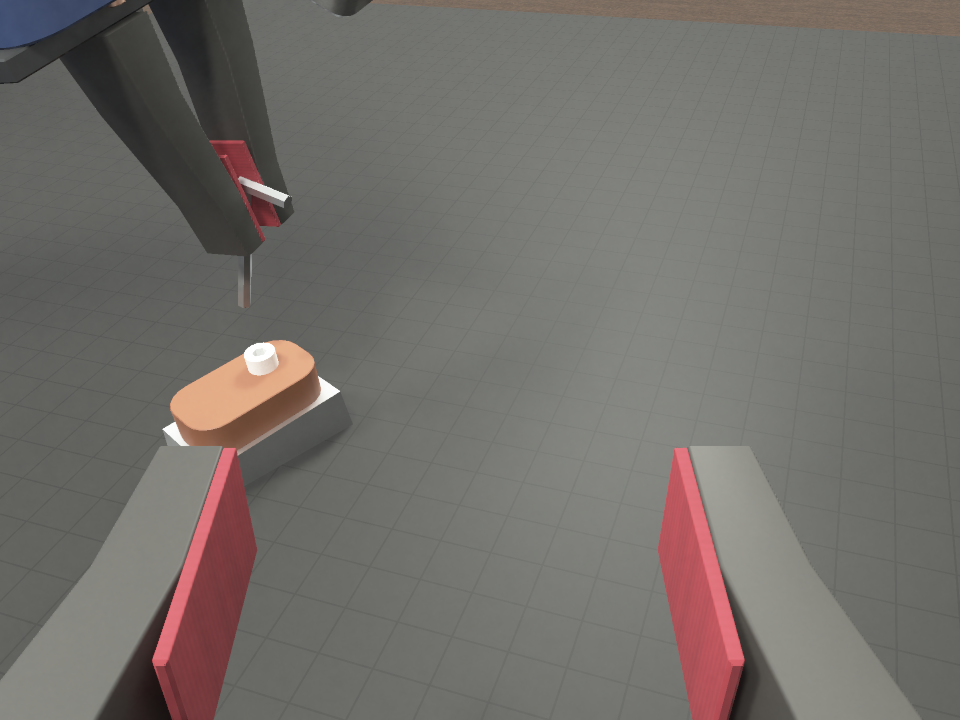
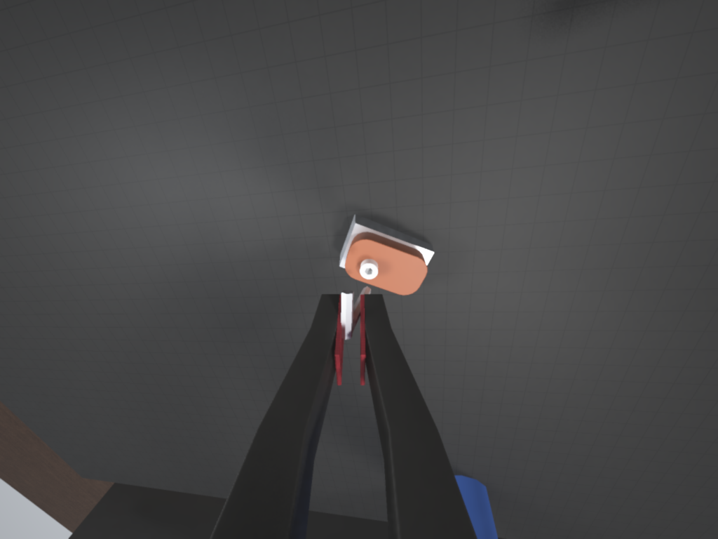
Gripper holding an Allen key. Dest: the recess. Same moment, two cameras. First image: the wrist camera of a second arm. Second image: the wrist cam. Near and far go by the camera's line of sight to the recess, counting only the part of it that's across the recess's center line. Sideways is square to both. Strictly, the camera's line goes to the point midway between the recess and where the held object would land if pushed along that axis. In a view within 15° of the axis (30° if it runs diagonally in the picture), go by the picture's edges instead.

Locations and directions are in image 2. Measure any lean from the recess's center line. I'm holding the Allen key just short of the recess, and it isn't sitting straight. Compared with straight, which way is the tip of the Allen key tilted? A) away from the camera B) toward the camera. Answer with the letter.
A

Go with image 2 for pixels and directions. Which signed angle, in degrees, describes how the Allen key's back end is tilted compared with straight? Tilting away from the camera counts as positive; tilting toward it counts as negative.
-12°

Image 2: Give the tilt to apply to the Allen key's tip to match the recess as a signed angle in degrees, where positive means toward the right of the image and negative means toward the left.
-8°

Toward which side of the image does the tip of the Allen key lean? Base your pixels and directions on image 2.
Right

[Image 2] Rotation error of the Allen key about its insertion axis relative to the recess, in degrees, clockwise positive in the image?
-19

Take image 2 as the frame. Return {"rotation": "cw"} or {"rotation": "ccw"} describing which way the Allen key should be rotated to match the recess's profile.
{"rotation": "cw"}

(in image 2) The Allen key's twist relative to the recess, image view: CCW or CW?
CCW
